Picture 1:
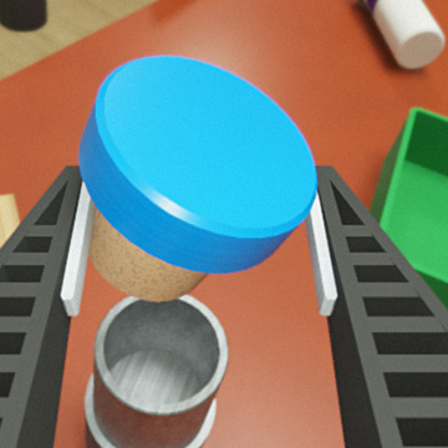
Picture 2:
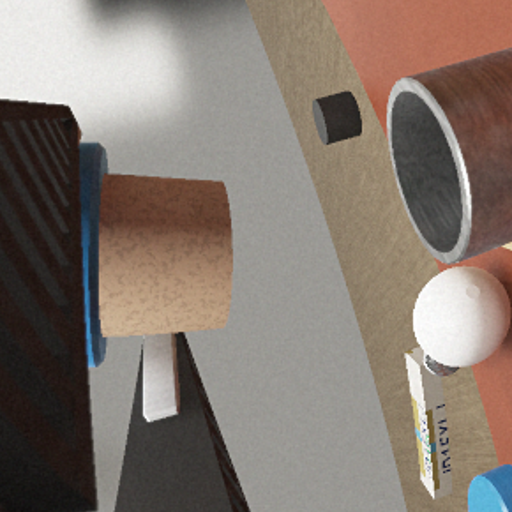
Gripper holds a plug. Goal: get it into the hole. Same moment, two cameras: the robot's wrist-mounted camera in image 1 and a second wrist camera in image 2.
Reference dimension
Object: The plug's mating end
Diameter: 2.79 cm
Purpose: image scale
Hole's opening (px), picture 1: [162, 346]
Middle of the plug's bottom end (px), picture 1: [147, 243]
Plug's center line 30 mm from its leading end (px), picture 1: [210, 141]
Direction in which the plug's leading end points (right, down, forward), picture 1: [-0.40, 0.62, 0.67]
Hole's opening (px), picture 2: [423, 172]
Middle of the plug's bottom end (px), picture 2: [221, 254]
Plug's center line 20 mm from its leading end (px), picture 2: [105, 255]
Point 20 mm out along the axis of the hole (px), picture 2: [314, 205]
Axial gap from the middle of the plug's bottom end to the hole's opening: 37 mm
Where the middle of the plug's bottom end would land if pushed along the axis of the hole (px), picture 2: [418, 198]
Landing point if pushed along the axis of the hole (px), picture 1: [135, 333]
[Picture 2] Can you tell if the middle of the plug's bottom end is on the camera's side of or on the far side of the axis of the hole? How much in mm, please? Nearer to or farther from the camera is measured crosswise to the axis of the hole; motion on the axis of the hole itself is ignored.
Far side, 6 mm
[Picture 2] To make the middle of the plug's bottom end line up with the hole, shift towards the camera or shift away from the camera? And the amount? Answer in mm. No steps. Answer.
Towards, 6 mm
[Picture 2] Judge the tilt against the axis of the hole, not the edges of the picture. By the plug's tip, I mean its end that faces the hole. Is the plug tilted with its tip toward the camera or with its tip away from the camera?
It's tilted 8° with its tip away from the camera.
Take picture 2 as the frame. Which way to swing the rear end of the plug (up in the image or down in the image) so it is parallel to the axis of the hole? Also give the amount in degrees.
Down, 13 deg
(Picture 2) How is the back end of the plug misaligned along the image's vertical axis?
Tilted up
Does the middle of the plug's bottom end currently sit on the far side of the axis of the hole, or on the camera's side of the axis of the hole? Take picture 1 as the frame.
Far side
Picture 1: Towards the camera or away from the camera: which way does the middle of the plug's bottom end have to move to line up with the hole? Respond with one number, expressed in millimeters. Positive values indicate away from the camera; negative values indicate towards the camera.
-2
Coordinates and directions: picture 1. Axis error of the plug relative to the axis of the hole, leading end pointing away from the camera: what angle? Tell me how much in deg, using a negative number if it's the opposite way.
-2
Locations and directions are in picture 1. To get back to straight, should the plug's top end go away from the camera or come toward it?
Toward
